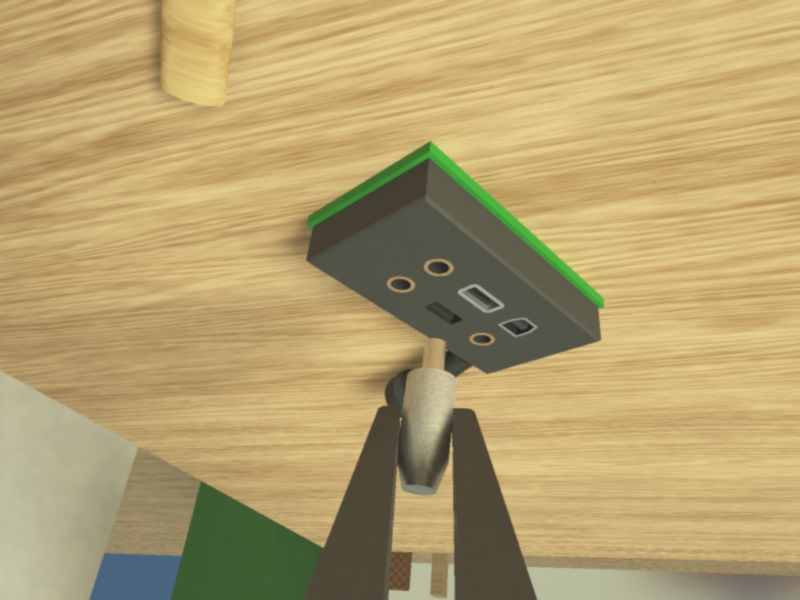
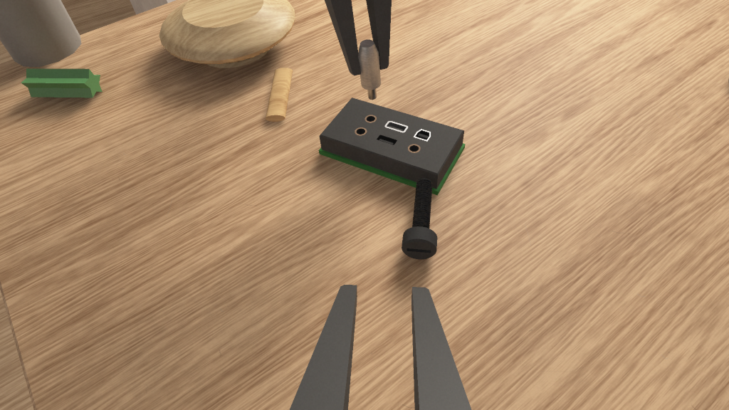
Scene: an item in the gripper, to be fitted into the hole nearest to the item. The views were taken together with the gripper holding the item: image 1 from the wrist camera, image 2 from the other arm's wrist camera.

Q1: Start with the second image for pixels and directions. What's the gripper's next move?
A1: Swing the item's back end 2° right, pivoting on its tip. Move the item 0.0020 m left and 0.0039 m away from the camera. Then slide it straight in.
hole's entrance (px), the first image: [438, 267]
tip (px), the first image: [436, 340]
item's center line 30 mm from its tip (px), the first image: [423, 452]
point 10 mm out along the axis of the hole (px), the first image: [436, 298]
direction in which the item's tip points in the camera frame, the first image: [0.13, -0.84, 0.53]
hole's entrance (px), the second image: [370, 118]
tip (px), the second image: [372, 97]
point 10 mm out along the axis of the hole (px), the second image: [370, 106]
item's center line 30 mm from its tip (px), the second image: [368, 56]
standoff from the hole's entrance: 0.0201 m
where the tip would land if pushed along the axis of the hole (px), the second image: [373, 122]
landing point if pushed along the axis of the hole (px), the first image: [440, 276]
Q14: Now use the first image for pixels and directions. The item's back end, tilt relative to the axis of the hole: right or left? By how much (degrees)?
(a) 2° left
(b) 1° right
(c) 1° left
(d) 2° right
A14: a
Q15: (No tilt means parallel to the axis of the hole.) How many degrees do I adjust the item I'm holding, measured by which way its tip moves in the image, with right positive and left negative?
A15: -2°
